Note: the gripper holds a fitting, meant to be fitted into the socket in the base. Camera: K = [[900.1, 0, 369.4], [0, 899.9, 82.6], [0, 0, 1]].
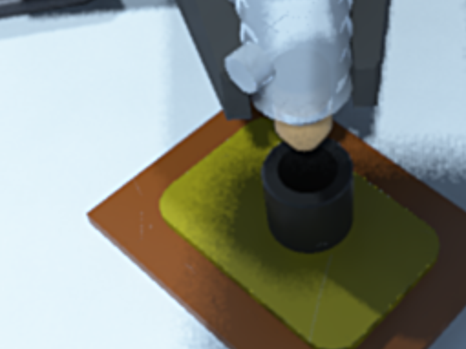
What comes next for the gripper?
It's lined up and straight, so slide it straight in.
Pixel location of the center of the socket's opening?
(307, 168)
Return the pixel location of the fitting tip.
(304, 137)
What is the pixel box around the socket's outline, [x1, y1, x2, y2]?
[277, 144, 338, 193]
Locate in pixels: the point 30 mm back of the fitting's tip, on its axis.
(294, 8)
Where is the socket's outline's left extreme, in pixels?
(276, 170)
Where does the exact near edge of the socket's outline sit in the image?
(309, 193)
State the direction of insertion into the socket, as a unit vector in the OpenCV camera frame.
[-0.02, 0.67, 0.74]
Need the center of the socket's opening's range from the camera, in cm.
16.0 cm
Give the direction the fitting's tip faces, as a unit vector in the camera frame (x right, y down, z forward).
[0.00, 0.67, 0.74]
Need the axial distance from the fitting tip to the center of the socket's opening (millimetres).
8 mm
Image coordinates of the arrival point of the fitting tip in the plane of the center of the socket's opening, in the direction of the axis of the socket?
(306, 166)
